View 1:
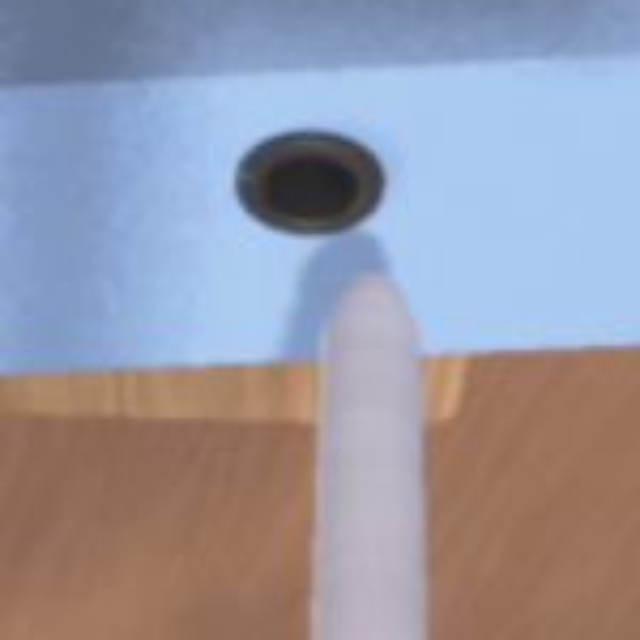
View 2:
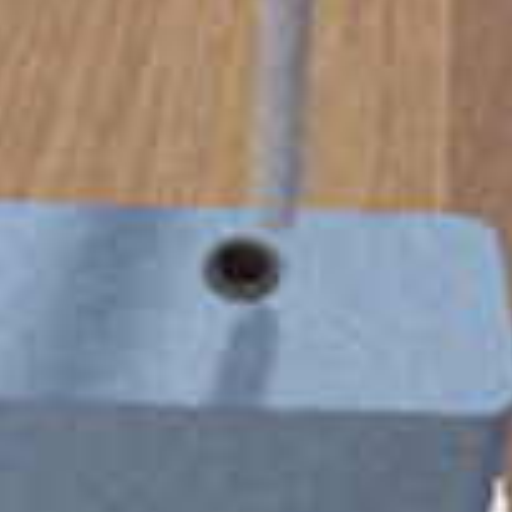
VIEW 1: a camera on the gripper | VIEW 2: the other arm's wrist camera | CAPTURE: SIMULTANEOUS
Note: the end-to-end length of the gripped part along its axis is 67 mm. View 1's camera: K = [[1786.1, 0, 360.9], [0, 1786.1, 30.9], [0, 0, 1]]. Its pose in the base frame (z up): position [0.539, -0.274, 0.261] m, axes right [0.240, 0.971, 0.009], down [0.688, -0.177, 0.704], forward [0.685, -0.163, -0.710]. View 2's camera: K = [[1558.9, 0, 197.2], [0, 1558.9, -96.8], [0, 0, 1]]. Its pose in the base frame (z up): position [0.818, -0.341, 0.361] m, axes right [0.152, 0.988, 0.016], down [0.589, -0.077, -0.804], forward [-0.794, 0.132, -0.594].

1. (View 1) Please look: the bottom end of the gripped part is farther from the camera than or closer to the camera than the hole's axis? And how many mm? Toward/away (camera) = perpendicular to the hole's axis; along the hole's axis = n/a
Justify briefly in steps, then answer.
View 1: tip at (370, 293), hole at (310, 192)
View 2: tip at (276, 221), hole at (242, 264)
Let g be the gap along the axis, d the offset away from view 1's camera, and s the offset to the right in view 1
s ≈ 5.0 mm
In view 1 it looks 8.1 mm out along the axis: 0.76 g + 0.64 d - 0.01 s = 8.1
In view 2 it looks 7.0 mm out along the axis: 0.65 g - 0.76 d - 0.03 s = 7.0
Solving: g = 10.8 mm, d = -0.1 mm
Final answer: 0.1 mm closer

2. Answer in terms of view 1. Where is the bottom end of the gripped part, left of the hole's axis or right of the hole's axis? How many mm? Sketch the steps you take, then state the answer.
Tip at (370, 293), hole at (310, 192)
Gap along the axis ≈ 10.8 mm
Pushed straight in, it lands at (369, 191)
Its miss has a component of 59.0 px right
Scale that way ≈ 11.74 px/mm
Offset = 59.0 / 11.74 = 5.0 mm
Final answer: 5.0 mm right

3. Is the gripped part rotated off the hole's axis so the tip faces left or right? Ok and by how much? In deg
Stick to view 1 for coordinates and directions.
1° right

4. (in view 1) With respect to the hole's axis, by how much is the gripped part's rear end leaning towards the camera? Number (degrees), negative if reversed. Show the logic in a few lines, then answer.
If it were straight, the gripped part would be seen about 53° from end-on
It's seen about 47° from end-on
Its rear end leans 53 - 47 = 6° closer to the camera, so its tip points farther from the camera
Final answer: +6
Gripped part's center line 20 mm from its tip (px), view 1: (369, 499)
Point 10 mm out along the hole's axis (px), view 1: (308, 286)
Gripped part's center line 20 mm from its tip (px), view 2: (281, 122)
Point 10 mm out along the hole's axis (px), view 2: (244, 222)
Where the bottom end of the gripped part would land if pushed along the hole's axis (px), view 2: (273, 266)
